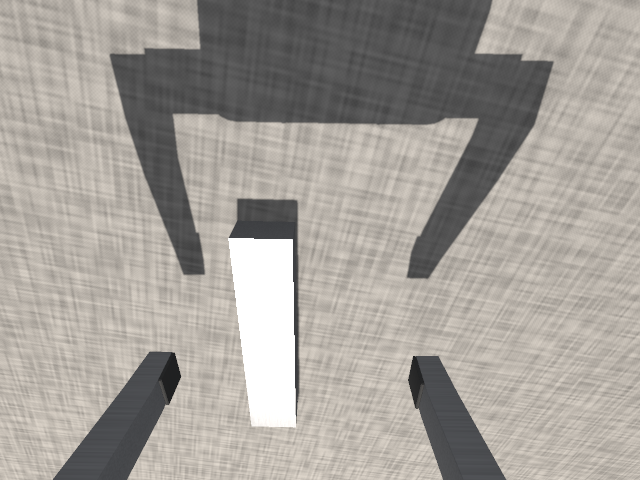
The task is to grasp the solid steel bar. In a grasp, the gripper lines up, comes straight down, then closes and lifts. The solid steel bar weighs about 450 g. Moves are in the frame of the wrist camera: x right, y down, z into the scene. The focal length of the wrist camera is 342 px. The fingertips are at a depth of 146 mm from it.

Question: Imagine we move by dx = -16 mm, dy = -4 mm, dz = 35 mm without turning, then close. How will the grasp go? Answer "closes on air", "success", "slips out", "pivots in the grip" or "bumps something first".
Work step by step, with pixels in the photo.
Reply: Open fingertips: (175, 331) and (362, 334)
Their height above the table: 8 mm
Way in: clear.
The fingers overlap it by 9 mm from their tips.
Width at the pads: 26 mm
Once gripped, the pads press on it head-on.
Weight: about 450 g
Center of mass: (270, 337), 2 mm horizontally from the middle of where it's gripped
The pads can hold that.
Answer: success
